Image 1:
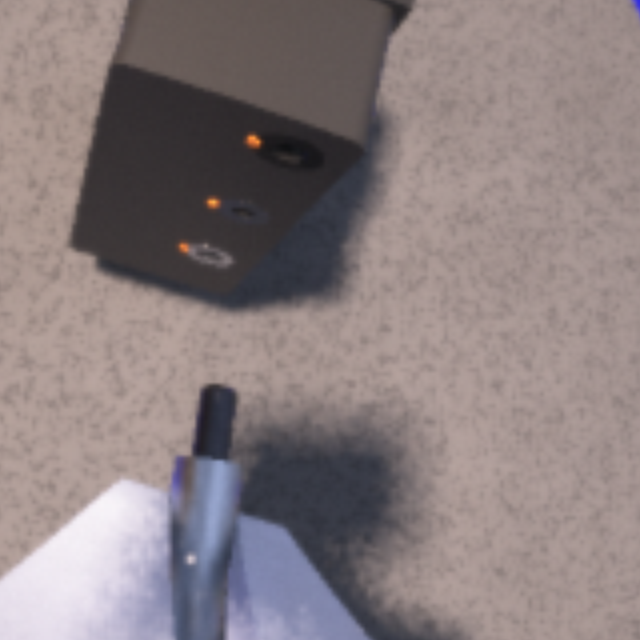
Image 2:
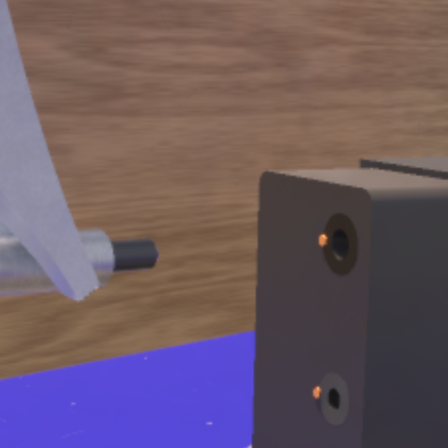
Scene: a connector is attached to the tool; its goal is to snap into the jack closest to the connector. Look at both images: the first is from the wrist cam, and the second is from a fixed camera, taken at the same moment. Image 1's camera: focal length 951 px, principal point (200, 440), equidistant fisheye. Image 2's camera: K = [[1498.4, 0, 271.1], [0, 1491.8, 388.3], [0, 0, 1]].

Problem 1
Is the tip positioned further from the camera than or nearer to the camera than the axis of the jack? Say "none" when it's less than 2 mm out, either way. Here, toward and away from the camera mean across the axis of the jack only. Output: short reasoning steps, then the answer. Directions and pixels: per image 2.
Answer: Image 2: tip at (152, 253), jack at (340, 244)
Image 1: tip at (220, 387), jack at (287, 152)
Let g be the gap along the axis, d the offset away from image 2's camera, and s the offset downward in image 2
s ≈ -0.3 mm
In image 2 it looks 32.8 mm out along the axis: 0.83 g + 0.56 d = 32.8
In image 1 it looks -1.0 mm across the axis (right is positive): -1.0 d - 0.01 s = -1.0
Solving: g = 38.8 mm, d = 1.0 mm
Answer: none
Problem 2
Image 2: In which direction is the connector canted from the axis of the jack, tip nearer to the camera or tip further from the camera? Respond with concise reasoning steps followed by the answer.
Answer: Tip at (152, 253)
20 mm back along its center line: (51, 261)
If it were straight, that would be at (45, 259)
The difference has a component of 5.4 px nearer to the camera
At about 2.35 px/mm, that's 5.4 / 2.35 = 2.3 mm
Its back end leans asin(2.3 / 20) = 7° that way, so its tip points further from the camera
Answer: Further
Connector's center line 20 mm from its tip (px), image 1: (200, 524)
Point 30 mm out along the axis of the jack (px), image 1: (241, 331)
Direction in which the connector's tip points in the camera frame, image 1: [0.14, -0.98, 0.12]
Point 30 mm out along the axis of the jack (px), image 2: (199, 252)
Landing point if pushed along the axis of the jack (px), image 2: (337, 242)
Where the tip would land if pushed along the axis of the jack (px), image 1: (282, 150)
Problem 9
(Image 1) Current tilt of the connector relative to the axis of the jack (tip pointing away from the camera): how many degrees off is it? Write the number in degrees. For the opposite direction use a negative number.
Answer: -1
